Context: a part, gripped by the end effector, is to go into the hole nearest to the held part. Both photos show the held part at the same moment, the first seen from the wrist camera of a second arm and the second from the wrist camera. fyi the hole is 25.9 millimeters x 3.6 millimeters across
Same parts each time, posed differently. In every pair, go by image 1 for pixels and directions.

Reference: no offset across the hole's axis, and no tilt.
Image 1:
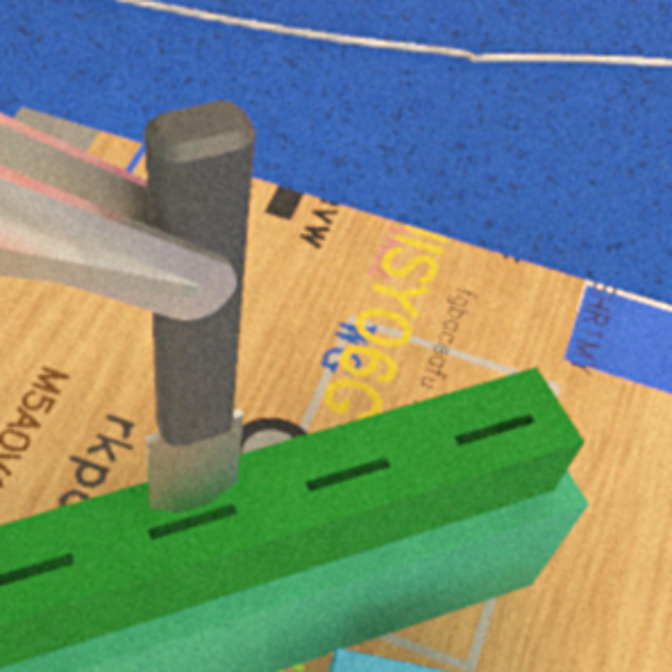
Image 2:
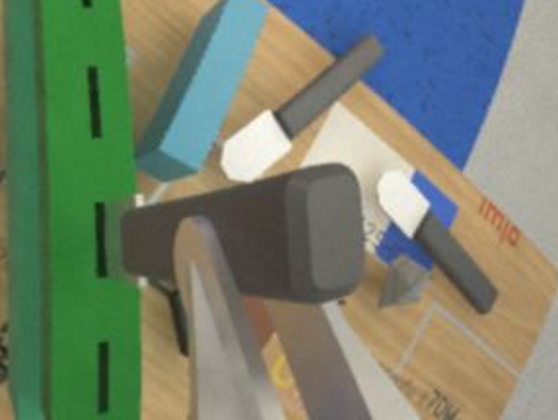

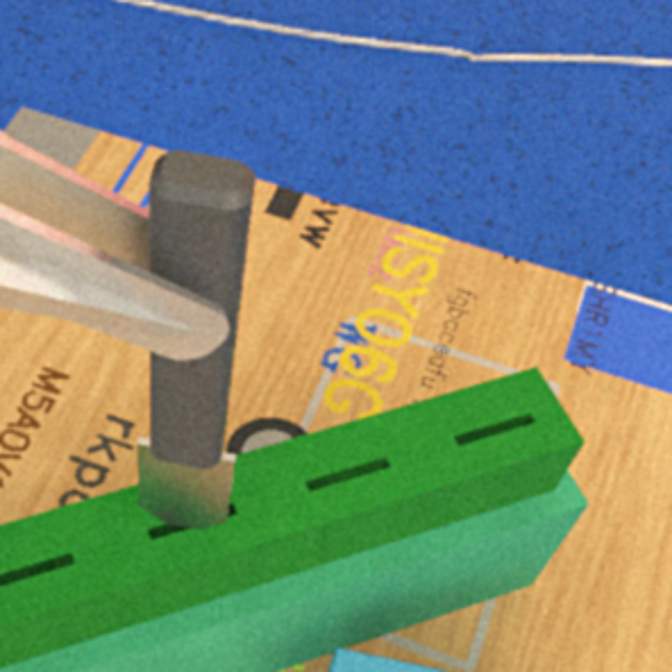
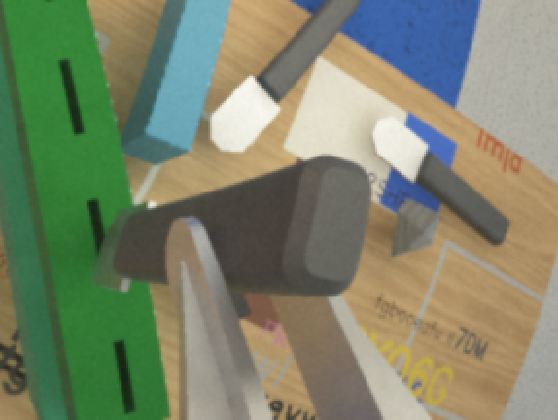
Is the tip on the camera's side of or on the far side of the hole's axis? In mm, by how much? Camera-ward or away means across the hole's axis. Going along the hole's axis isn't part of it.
camera's side, 1.3 mm
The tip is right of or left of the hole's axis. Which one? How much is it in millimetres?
left, 3.0 mm
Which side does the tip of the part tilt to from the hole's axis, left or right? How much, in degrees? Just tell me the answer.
left, 1.6 deg
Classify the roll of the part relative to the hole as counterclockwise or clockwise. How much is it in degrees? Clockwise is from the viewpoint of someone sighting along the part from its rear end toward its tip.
clockwise, 30.6 deg
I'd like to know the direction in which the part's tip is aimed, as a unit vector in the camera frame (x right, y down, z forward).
[-0.05, 0.47, 0.88]

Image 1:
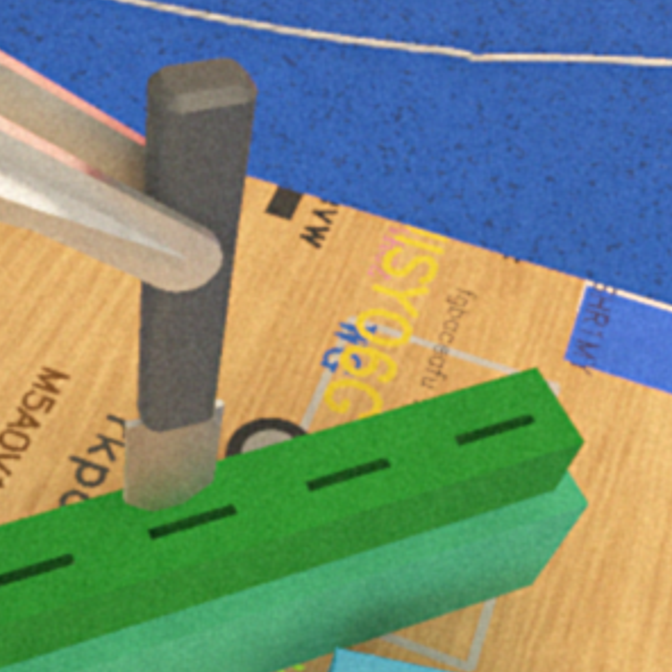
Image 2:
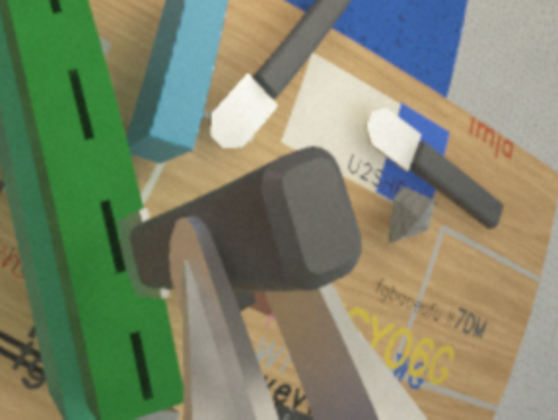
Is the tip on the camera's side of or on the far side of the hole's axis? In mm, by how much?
camera's side, 1.9 mm
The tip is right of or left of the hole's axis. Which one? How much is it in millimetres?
left, 7.0 mm
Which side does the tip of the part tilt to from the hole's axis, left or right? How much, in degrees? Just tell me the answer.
left, 3.4 deg
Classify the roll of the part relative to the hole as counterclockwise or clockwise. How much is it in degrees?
counterclockwise, 0.2 deg
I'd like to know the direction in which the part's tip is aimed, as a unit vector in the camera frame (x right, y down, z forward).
[-0.08, 0.54, 0.84]
